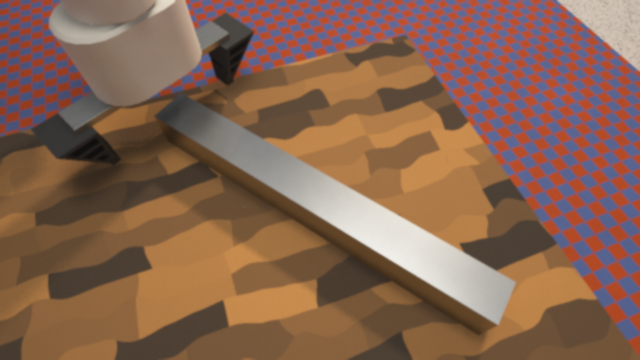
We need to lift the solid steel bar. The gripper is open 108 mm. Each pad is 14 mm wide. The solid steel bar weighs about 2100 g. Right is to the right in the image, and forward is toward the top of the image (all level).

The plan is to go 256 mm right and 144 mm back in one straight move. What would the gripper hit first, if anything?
Nothing
